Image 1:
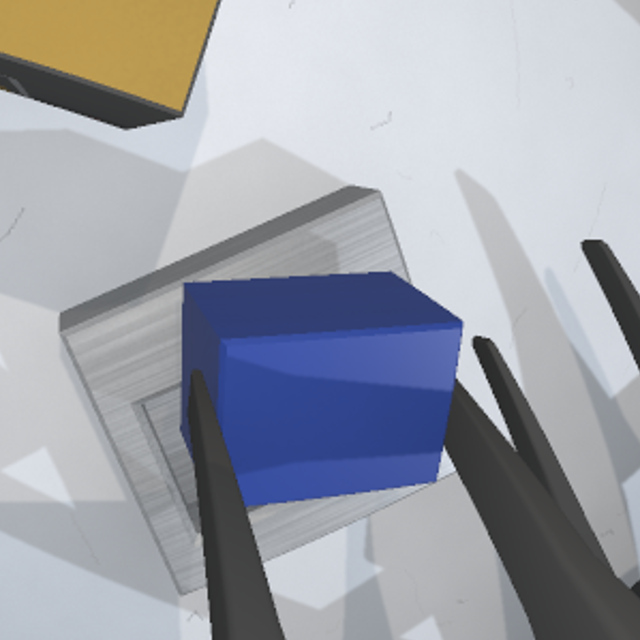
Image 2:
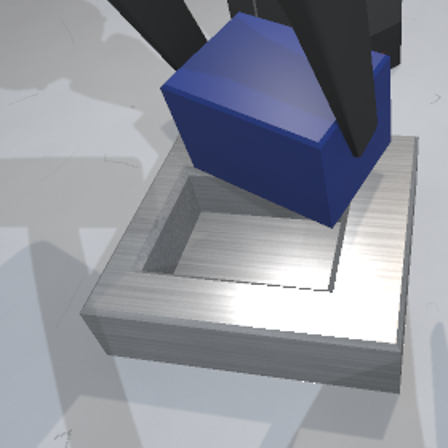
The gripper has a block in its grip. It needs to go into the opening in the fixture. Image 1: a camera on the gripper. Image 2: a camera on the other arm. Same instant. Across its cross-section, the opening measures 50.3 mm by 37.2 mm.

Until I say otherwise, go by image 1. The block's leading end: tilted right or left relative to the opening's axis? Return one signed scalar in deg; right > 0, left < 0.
-3

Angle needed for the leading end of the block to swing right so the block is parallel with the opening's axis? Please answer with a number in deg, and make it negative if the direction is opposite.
3

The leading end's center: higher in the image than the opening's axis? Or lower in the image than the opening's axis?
higher

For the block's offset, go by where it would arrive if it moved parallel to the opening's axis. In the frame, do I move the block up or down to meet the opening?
down

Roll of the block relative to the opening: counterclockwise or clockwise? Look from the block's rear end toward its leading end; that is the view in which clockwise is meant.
clockwise

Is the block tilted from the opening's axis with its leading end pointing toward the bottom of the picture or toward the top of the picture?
up
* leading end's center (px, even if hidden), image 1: (286, 350)
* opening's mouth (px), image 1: (270, 433)
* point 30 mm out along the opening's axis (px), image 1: (306, 487)
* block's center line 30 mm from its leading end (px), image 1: (336, 412)
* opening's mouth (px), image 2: (249, 221)
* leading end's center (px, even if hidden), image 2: (292, 156)
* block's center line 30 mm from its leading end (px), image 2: (275, 79)
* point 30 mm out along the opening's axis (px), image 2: (228, 138)
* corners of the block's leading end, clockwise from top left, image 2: (260, 99), (386, 144), (331, 227), (199, 168)
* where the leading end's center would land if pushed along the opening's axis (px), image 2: (295, 174)
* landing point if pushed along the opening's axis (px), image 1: (277, 342)
